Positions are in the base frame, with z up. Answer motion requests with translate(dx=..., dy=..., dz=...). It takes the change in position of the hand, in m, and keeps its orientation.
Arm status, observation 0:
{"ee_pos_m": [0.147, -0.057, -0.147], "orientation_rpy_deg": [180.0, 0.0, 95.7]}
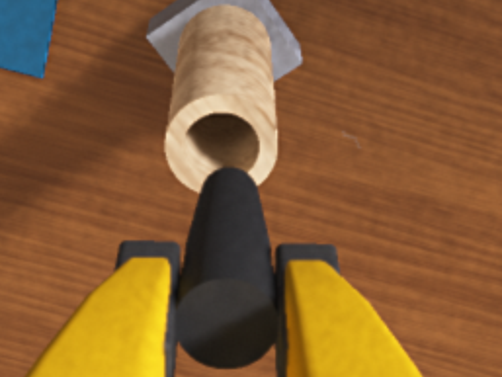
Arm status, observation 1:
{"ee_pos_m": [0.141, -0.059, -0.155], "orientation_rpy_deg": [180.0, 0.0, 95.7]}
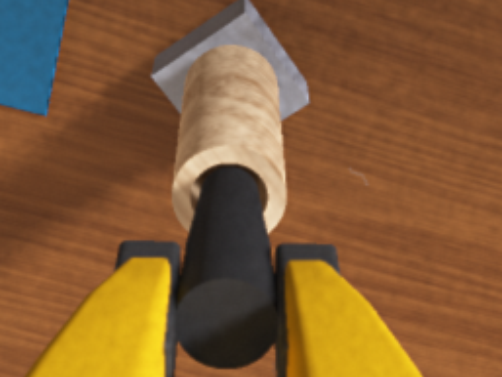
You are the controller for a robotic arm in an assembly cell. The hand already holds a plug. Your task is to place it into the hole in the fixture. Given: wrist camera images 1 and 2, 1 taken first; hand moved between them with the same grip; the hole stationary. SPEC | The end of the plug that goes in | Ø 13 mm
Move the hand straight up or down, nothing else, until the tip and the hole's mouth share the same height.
translate(dx=0.000, dy=0.000, dz=-0.002)
